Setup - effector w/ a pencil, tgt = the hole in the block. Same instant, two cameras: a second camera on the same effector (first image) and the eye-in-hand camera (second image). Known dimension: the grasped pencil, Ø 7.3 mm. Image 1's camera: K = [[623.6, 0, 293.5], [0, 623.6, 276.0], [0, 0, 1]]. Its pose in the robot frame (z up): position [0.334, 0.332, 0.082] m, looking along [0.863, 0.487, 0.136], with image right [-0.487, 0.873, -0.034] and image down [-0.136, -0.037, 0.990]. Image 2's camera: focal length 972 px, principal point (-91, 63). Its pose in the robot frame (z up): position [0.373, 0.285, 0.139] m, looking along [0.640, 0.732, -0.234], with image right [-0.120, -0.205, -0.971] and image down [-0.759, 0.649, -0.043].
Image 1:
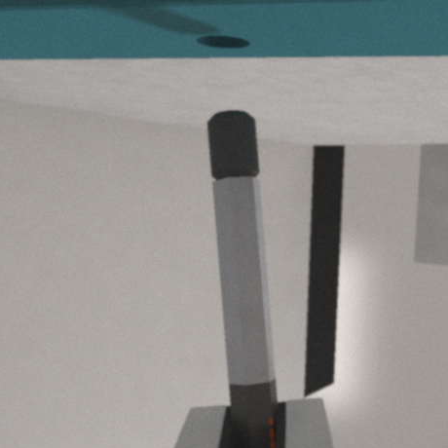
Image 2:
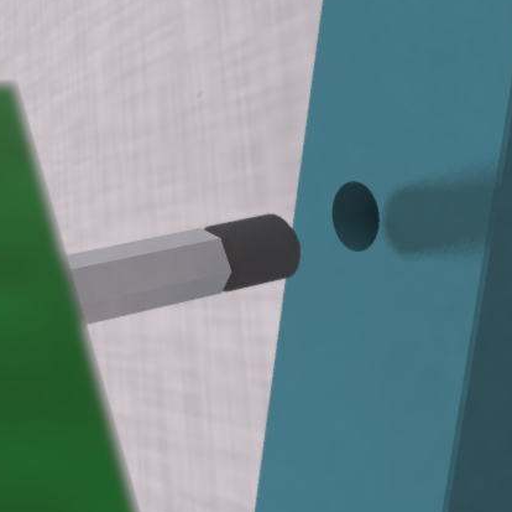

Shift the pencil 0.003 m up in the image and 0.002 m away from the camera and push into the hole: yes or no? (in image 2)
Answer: No. Swing the pencil's rear end 10° up in the image and 4° away from the camera, pivoting on its leading end. Then make that move, and push it straight in.
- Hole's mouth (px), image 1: (223, 42)
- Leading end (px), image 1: (230, 115)
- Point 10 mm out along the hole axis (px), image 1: (222, 109)
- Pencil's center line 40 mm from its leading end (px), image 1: (252, 379)
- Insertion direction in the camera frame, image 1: [0.03, -0.99, -0.14]
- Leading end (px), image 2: (284, 244)
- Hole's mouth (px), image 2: (354, 216)
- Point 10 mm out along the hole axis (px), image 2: (280, 215)
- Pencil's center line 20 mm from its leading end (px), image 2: (131, 277)
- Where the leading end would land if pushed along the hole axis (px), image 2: (369, 244)
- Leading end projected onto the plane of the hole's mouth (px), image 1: (232, 37)
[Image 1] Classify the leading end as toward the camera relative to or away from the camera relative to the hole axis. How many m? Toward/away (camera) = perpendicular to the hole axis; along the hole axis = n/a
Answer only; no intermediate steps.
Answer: Toward, 0.004 m
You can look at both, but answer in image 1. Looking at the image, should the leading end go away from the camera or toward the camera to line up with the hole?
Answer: Away
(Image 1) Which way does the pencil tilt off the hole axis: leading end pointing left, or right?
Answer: Left
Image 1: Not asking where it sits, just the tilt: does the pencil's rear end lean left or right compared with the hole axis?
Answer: Right
